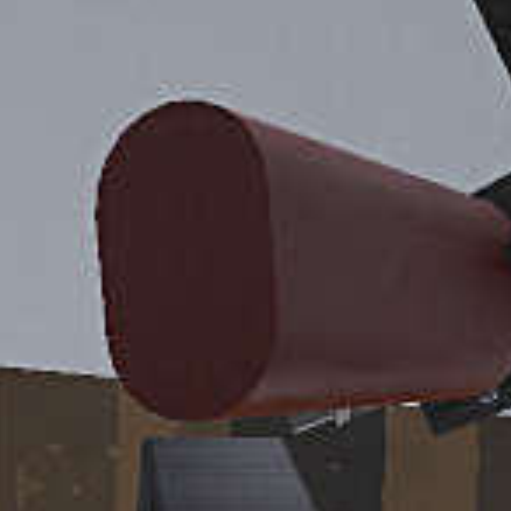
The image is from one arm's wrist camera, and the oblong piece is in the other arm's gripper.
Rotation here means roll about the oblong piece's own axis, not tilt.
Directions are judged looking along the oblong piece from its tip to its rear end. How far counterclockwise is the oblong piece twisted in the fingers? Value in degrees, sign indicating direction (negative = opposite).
-16
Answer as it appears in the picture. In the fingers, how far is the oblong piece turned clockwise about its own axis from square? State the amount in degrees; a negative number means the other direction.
16
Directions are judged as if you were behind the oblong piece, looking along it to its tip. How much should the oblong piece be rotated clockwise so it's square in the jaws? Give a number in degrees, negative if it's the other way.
16
